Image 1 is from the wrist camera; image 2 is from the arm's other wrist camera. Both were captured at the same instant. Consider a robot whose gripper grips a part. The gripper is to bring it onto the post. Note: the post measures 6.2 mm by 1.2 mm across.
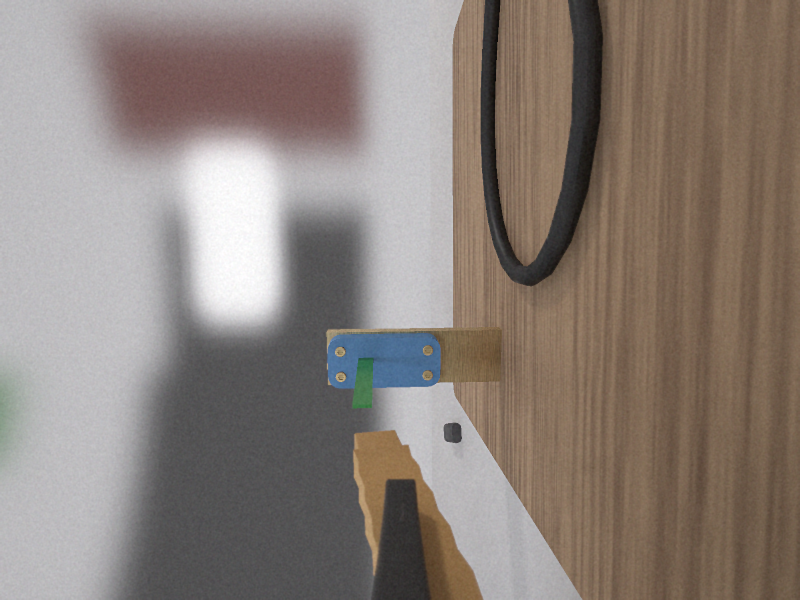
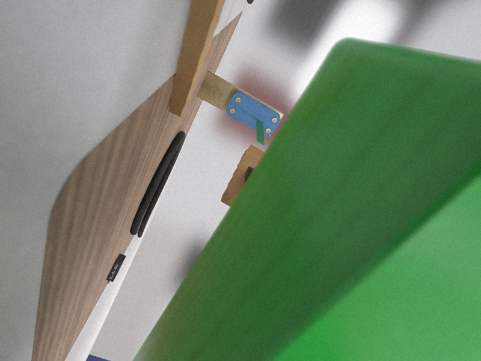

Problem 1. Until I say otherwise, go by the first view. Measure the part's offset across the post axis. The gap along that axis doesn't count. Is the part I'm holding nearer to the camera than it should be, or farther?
It's farther than it should be.
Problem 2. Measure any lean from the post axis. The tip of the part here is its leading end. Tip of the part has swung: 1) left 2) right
1
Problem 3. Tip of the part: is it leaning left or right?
Left.
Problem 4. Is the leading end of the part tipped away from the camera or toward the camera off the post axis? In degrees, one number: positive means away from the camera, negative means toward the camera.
4
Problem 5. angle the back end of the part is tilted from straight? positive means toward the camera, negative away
+4°
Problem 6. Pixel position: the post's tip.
(362, 406)
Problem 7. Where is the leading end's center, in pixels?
(375, 442)
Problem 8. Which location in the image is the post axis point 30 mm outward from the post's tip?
(358, 453)
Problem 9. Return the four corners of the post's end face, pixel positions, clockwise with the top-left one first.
(352, 404), (372, 404), (372, 407), (352, 408)
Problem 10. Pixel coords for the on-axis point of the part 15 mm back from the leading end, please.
(384, 468)
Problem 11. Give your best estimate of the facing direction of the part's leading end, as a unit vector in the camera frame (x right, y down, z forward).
[-0.19, -0.11, 0.97]
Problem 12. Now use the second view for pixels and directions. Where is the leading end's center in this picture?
(256, 151)
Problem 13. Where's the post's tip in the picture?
(260, 142)
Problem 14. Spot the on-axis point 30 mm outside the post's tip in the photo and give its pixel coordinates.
(260, 160)
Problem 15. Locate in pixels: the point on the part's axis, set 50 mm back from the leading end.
(240, 189)
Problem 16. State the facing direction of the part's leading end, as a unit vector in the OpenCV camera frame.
[0.21, -0.48, 0.85]
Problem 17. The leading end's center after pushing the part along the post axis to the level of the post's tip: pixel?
(256, 139)
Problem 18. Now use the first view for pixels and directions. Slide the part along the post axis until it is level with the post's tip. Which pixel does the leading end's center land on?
(375, 408)
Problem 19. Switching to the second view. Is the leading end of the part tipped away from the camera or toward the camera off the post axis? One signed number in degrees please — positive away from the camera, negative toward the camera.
1
